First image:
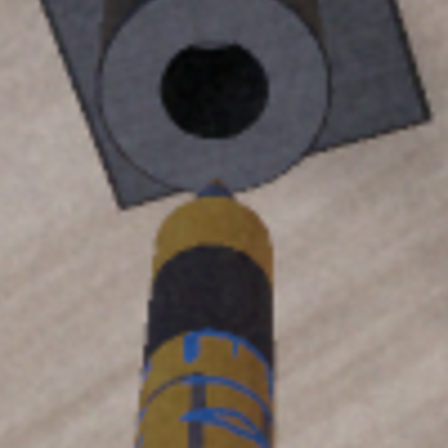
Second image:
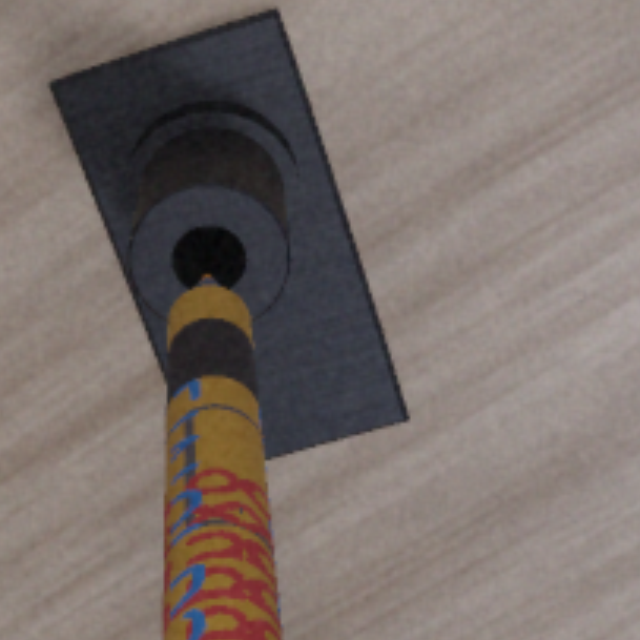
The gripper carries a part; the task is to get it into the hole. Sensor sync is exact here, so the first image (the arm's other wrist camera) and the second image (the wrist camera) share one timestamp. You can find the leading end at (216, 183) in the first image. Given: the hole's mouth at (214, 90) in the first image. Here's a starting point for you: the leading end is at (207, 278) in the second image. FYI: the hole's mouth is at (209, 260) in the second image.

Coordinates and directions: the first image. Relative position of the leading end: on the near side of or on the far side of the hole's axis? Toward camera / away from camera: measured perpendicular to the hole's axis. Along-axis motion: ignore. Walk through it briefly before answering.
The first image: leading end at (216, 183), hole at (214, 90)
The second image: leading end at (207, 278), hole at (209, 260)
Let g be the gap along the axis, d the offset away from the first image's camera, and s the offset to the right in the first image
s ≈ -0.2 mm
In the first image it looks 6.9 mm out along the axis: 0.32 g + 0.95 d = 6.9
In the second image it looks 1.9 mm out along the axis: 0.33 g - 0.94 d + 0.08 s = 1.9
Solving: g = 13.5 mm, d = 2.7 mm
So: far side

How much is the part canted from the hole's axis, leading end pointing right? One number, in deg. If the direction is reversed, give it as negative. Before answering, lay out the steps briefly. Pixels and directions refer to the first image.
Leading end at (216, 183)
30 mm back along its center line: (209, 354)
If it were straight, that would be at (223, 356)
The difference has a component of 13.7 px left
At about 16.45 px/mm, that's 13.7 / 16.45 = 0.8 mm
Its back end leans asin(0.8 / 30) = 2° that way, so its leading end points right
So: +2

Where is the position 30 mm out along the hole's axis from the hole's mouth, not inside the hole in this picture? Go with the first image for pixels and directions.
(220, 232)

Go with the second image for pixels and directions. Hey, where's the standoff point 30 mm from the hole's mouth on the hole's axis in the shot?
(205, 362)

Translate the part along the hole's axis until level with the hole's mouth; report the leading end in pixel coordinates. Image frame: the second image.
(209, 237)

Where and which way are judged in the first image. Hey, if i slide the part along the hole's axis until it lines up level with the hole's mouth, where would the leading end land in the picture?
(213, 122)

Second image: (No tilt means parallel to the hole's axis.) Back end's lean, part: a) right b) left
a

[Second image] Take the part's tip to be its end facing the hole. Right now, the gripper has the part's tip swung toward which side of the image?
Left
